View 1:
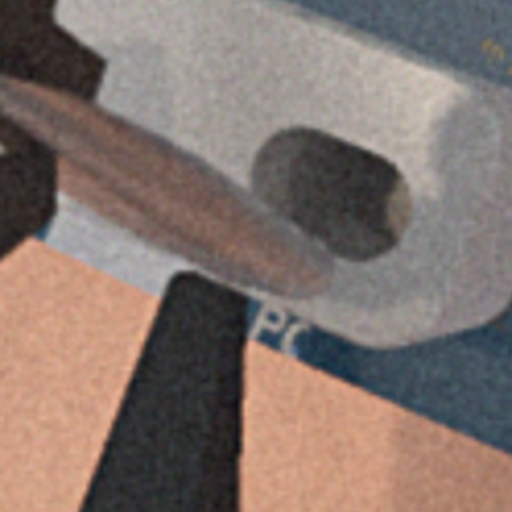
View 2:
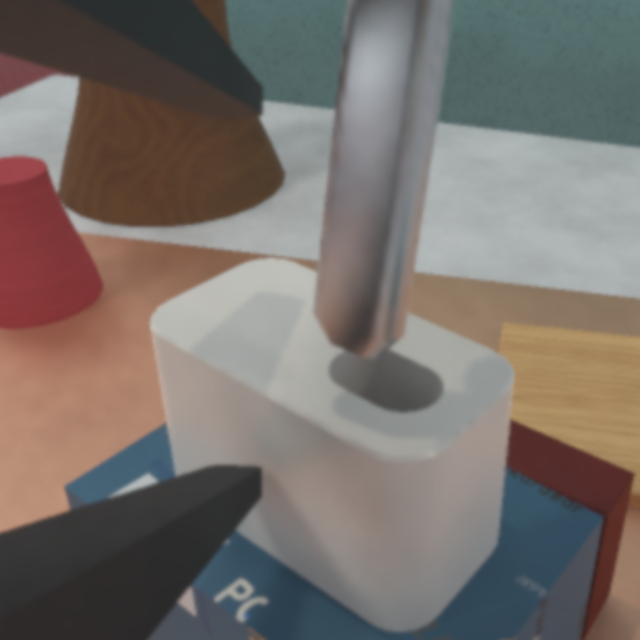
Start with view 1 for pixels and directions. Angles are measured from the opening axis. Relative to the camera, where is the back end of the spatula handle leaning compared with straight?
Toward the camera
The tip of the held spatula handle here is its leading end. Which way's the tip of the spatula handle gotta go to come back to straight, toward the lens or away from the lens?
Toward
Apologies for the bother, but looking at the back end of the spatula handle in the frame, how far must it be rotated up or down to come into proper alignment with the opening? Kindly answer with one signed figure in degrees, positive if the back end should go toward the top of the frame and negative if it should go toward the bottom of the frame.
-10.2°
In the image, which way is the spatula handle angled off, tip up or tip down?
Tip down
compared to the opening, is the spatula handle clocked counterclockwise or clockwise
counterclockwise
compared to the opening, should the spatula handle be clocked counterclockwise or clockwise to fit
clockwise
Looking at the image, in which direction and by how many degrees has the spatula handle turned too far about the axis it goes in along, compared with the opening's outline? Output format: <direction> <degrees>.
counterclockwise 7.6
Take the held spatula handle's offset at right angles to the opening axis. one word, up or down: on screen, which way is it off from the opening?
down
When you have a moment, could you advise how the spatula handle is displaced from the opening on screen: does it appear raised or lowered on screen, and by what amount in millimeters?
Lowered, 7.8 mm
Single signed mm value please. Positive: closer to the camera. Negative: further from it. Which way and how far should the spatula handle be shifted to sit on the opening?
2.3
